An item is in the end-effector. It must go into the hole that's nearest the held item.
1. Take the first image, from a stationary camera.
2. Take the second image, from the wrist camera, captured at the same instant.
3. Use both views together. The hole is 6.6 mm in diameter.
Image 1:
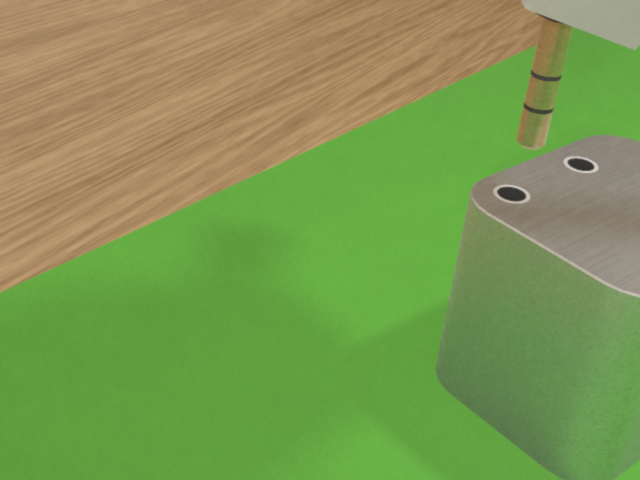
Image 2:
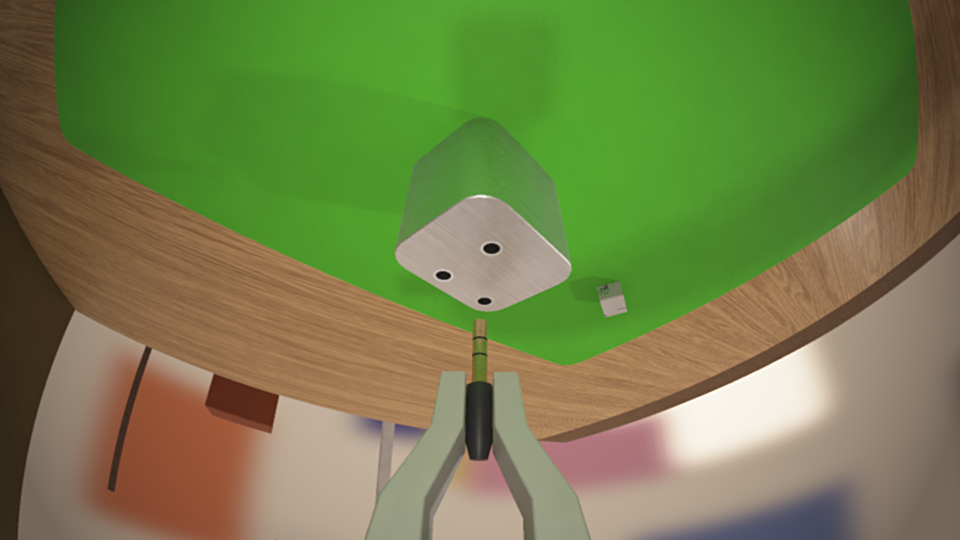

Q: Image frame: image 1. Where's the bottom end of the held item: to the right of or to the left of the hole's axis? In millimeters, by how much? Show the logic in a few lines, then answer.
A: Tip at (529, 144), hole at (511, 194)
Gap along the axis ≈ 11.8 mm
Pushed straight in, it lands at (519, 190)
Its miss has a component of 6.5 px to the right
Scale that way ≈ 4.46 px/mm
Offset = 6.5 / 4.46 = 1.5 mm
So: 1.5 mm right
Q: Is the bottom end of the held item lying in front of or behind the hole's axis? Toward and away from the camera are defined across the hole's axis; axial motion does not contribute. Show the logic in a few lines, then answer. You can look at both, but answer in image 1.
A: Image 1: tip at (529, 144), hole at (511, 194)
Image 2: tip at (480, 321), hole at (484, 301)
Let g be the gap along the axis, d the offset away from image 1's camera, and s the offset to the right in image 1
s ≈ 1.5 mm
In image 1 it looks 11.5 mm out along the axis: 0.88 g + 0.48 d = 11.5
In image 2 it looks -1.9 mm across the axis (right is positive): -0.96 d + 0.27 s = -1.9
Solving: g = 11.8 mm, d = 2.4 mm
So: Behind
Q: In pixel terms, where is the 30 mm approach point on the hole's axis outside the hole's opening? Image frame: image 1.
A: (539, 70)
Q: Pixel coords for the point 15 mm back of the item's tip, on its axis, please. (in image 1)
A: (544, 82)
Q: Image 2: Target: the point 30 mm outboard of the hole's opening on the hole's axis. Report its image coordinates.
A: (484, 361)
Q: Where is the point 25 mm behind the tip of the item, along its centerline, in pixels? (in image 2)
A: (479, 374)
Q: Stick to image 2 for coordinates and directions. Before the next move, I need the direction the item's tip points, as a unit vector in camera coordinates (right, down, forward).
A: [0.01, -0.79, 0.61]
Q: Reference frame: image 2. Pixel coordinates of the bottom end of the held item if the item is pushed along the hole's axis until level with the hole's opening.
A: (480, 298)
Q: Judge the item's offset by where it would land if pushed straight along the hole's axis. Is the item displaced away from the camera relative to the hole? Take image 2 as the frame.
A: No
